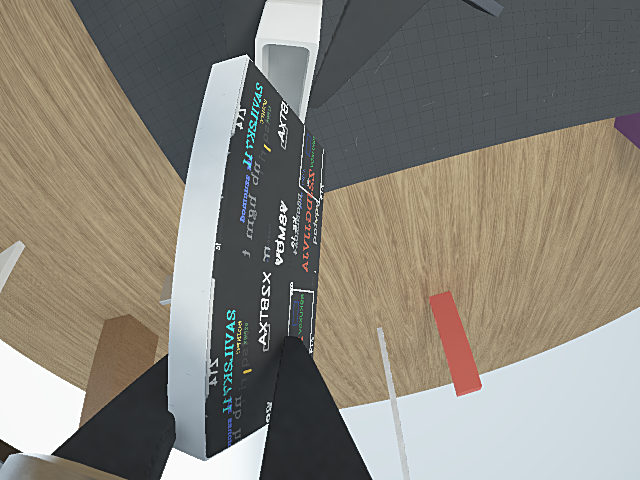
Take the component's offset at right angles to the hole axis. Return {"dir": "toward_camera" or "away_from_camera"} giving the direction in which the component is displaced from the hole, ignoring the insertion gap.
{"dir": "toward_camera"}
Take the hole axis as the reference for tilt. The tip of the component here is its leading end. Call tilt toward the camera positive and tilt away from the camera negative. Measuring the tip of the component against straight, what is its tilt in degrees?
+6°
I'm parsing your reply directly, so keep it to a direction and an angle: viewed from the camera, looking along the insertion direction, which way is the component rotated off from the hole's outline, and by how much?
counterclockwise 27°
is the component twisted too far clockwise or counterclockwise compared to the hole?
counterclockwise
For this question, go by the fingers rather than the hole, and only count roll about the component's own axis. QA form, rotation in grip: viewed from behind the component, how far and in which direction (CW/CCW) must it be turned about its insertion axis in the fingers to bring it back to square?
20° CW
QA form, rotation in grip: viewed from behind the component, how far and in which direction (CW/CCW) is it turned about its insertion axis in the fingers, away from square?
20° CCW
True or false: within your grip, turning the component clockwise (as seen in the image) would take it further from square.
False
